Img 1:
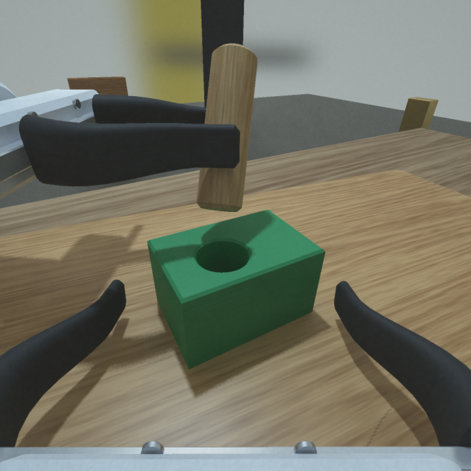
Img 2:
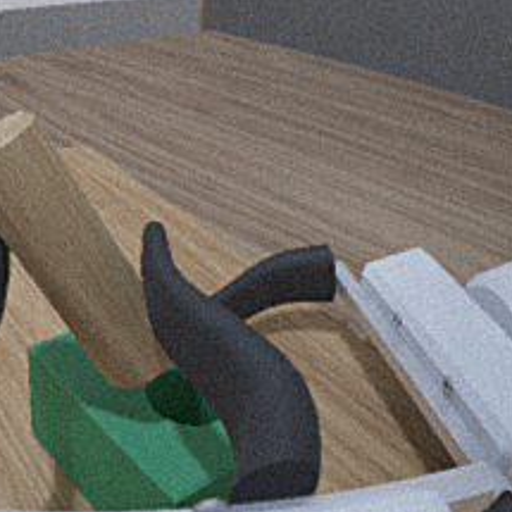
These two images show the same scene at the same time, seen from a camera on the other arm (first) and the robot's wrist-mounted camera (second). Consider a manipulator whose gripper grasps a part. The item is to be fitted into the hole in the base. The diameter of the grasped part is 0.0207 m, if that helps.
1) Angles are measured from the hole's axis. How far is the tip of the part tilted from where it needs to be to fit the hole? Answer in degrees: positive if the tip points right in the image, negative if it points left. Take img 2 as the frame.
+32°
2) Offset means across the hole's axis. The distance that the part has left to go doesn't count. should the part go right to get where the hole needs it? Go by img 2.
yes
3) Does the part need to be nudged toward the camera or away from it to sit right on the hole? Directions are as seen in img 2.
Away from it
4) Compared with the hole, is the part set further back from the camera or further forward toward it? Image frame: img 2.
Further forward
